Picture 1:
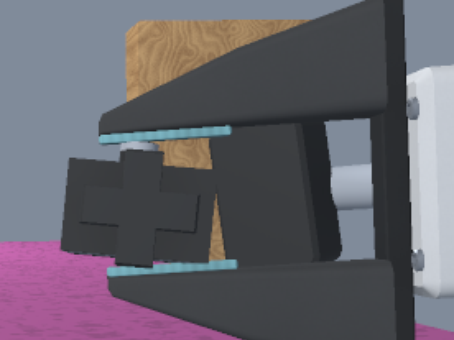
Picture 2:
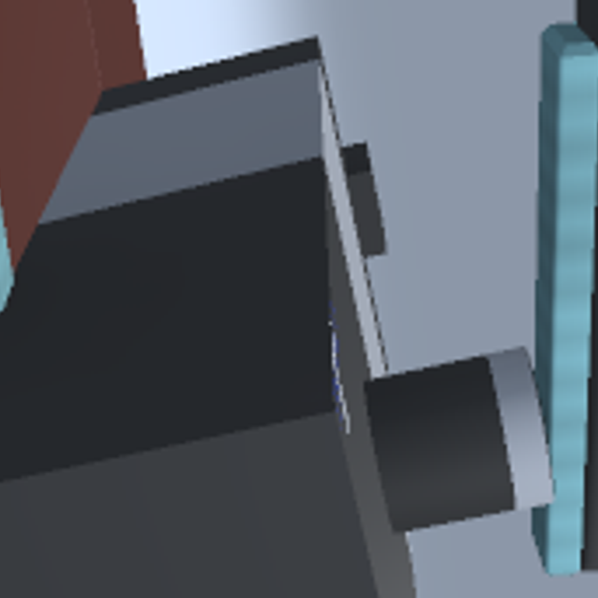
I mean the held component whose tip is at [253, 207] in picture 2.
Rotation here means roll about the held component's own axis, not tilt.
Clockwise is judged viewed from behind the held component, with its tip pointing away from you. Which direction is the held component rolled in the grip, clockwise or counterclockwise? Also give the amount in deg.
Counterclockwise, 9°
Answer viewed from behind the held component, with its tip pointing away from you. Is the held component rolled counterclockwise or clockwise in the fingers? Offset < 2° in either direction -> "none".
Counterclockwise
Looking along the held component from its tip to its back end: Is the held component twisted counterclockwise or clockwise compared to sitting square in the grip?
Clockwise
